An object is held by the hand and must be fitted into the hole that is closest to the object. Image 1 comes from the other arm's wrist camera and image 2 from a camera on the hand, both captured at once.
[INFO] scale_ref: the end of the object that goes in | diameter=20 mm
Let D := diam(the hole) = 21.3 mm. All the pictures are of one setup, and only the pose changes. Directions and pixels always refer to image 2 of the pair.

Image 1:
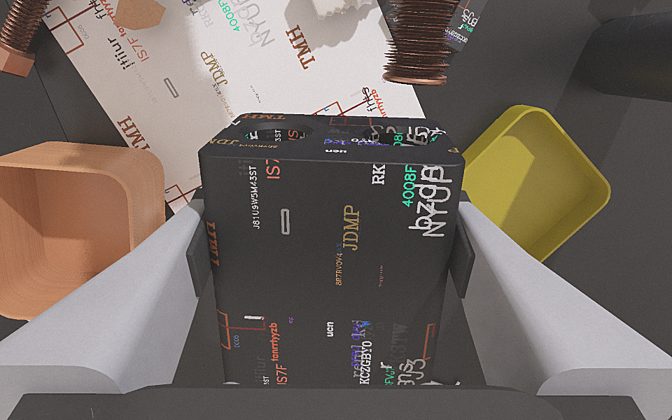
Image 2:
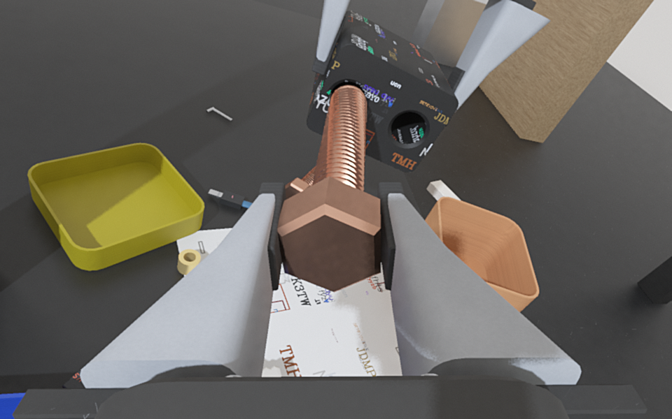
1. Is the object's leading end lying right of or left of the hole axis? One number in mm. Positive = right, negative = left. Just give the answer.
0.6
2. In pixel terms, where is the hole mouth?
(347, 100)
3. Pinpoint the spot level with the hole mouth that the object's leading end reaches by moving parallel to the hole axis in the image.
(348, 90)

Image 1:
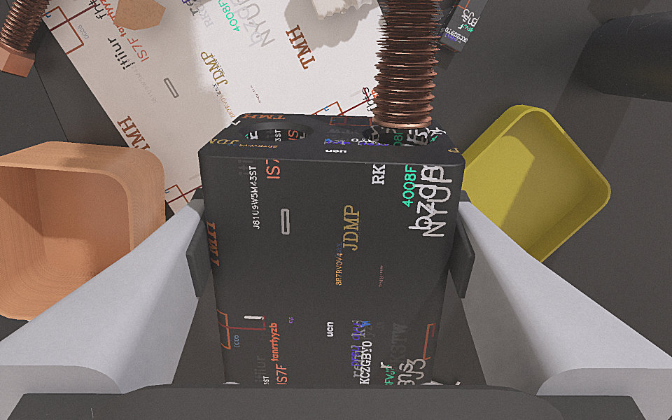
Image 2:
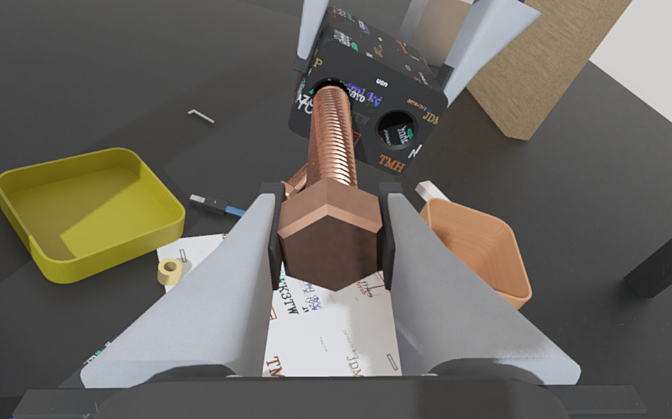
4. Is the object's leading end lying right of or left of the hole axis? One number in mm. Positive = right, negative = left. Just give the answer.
0.0
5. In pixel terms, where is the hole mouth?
(331, 100)
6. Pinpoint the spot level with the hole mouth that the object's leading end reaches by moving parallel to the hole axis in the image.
(331, 100)
